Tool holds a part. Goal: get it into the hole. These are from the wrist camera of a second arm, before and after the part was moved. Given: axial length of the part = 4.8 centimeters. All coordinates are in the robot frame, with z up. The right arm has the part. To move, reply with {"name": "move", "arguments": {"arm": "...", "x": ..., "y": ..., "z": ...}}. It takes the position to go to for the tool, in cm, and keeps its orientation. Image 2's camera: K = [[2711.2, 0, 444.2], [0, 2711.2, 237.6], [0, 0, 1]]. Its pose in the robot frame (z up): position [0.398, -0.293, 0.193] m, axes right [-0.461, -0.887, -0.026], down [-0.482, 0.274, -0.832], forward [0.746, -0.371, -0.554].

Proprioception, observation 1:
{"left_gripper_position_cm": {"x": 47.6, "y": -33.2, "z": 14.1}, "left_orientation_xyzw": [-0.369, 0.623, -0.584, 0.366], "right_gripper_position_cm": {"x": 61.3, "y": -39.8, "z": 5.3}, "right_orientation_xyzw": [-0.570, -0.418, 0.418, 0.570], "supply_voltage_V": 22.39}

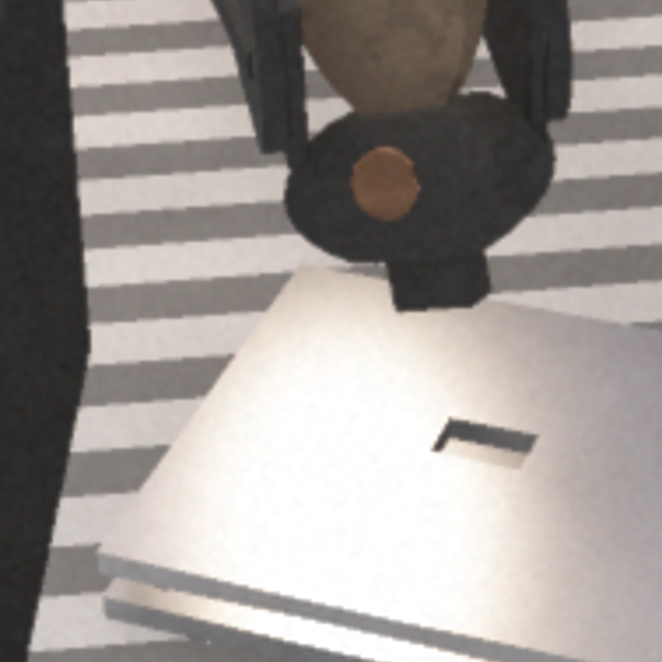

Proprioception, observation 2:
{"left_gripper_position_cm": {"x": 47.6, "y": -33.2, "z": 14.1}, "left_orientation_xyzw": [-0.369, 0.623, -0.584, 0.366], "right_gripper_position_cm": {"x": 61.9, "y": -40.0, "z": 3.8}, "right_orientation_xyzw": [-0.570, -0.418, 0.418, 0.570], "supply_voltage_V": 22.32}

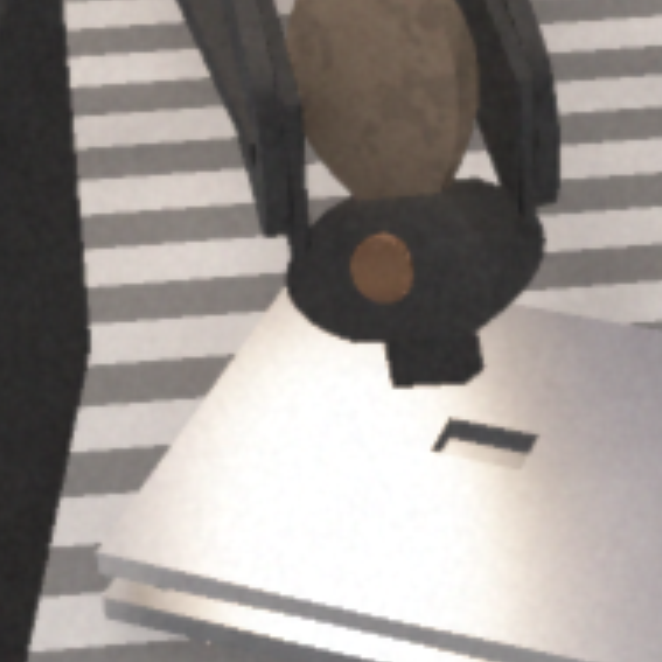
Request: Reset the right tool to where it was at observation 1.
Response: {"name": "move", "arguments": {"arm": "right", "x": 61.3, "y": -39.8, "z": 5.3}}
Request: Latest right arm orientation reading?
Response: [-0.570, -0.418, 0.418, 0.570]
